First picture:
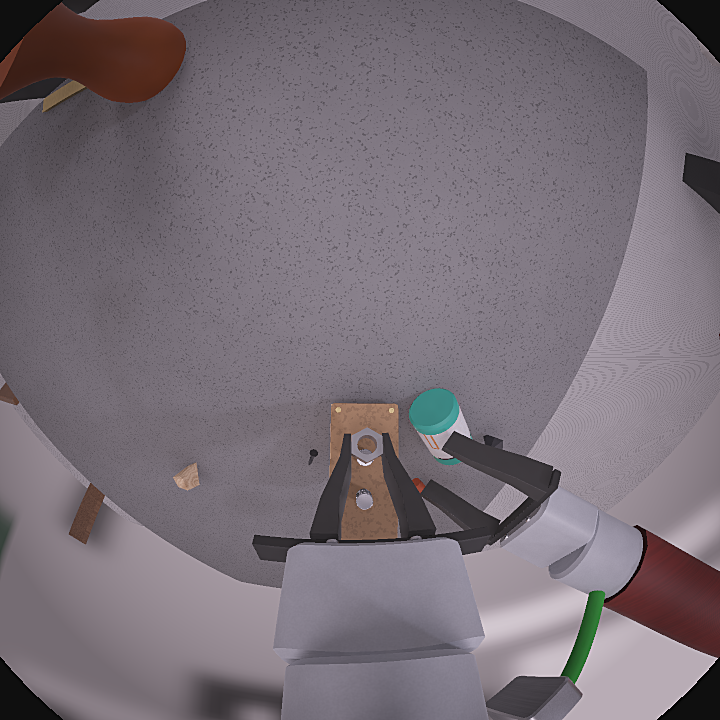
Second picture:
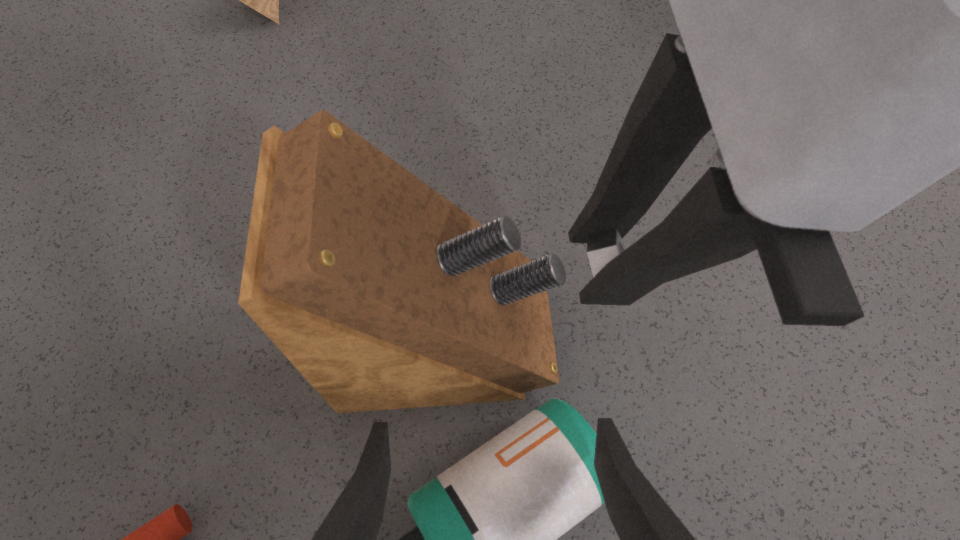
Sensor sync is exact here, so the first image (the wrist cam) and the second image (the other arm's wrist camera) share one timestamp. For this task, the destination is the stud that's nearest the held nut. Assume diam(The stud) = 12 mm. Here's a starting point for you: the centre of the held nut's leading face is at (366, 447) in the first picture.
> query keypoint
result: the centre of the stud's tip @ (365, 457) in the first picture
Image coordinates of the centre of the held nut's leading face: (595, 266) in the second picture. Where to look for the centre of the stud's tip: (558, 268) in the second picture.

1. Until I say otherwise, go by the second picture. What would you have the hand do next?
Tilt the held nut's tail end 6° up in the image and 7° towards the camera, pivoting on its leading end. Shift the held nut 3.5 mm up in the image and 6.1 mm towards the camera. Then slide it straight on.
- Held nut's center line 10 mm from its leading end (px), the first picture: (367, 444)
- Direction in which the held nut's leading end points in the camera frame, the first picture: [-0.05, 0.45, 0.89]
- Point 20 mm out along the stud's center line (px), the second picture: (611, 249)
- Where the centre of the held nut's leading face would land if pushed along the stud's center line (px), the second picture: (568, 275)
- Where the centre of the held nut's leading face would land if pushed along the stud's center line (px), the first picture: (365, 447)
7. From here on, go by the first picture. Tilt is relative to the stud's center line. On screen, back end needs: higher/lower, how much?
Lower, 9°
